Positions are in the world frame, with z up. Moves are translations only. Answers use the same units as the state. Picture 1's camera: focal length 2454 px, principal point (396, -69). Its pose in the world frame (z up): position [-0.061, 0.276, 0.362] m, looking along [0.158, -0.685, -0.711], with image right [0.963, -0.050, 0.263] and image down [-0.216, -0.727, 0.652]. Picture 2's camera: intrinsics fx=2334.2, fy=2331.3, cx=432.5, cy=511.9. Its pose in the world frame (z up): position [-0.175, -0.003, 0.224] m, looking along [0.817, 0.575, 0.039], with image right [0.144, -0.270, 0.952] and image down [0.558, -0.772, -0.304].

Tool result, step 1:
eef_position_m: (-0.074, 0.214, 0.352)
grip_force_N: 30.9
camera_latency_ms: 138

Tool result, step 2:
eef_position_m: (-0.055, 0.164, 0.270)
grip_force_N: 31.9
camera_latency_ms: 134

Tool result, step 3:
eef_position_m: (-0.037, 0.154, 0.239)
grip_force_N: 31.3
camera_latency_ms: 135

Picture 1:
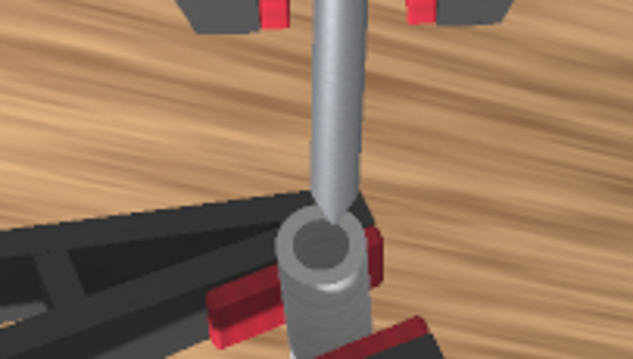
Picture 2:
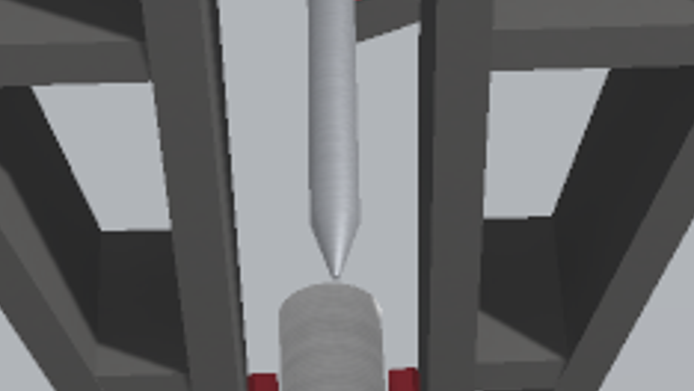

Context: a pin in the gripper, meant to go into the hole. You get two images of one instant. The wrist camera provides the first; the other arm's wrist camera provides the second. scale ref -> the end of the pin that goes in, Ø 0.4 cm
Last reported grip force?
31.3 N
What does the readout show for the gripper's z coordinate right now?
0.239 m
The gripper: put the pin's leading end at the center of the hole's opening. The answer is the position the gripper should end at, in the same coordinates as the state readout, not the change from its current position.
(-0.038, 0.150, 0.238)
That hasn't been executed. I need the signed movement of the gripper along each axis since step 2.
(0.018, -0.010, -0.031)
